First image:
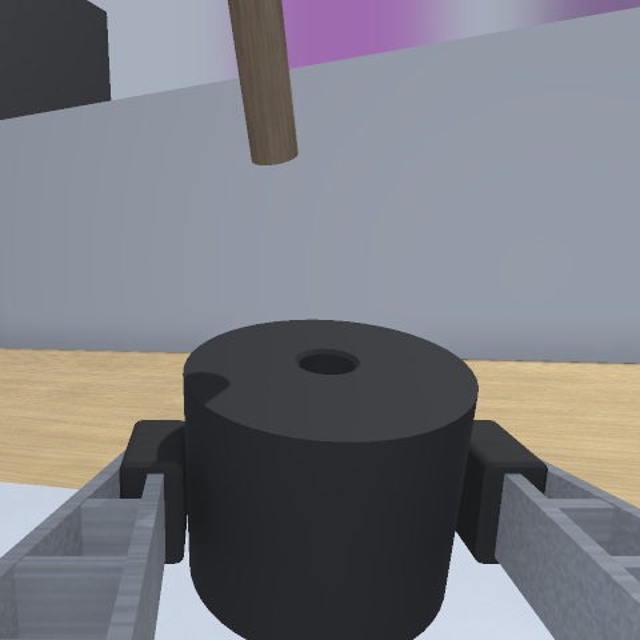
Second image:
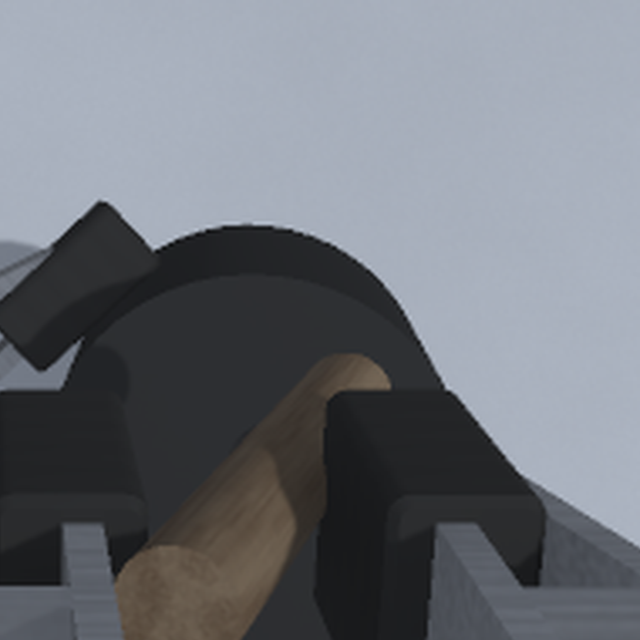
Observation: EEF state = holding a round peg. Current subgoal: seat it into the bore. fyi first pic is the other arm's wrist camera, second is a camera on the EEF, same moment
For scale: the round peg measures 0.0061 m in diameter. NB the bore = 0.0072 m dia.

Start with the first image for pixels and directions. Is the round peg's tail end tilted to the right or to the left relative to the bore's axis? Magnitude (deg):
Left, 8°
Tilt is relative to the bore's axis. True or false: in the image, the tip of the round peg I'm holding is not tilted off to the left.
True
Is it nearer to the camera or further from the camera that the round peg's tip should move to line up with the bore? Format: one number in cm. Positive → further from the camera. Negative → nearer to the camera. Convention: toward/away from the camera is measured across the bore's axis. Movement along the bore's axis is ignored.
-1.04
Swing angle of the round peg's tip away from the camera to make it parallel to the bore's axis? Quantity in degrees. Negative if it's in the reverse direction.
-12
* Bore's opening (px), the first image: (327, 361)
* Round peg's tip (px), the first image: (274, 157)
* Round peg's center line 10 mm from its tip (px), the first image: (264, 75)
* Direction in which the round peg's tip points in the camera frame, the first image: [0.18, 0.82, 0.55]
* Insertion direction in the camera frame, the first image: [0.01, 0.92, 0.40]
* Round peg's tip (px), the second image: (347, 396)
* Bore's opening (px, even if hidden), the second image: (275, 469)
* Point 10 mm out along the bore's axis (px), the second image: (279, 506)
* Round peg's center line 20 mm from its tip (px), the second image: (284, 475)
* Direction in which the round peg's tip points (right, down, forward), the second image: [0.39, -0.16, 0.91]
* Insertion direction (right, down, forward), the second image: [0.15, -0.16, 0.98]
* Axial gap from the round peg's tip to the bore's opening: 2.39 cm
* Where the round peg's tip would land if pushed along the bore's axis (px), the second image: (327, 326)
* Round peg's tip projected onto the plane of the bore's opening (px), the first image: (270, 330)
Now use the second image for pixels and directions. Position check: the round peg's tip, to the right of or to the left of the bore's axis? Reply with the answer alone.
Right
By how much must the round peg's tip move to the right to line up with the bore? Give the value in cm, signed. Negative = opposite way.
-0.38
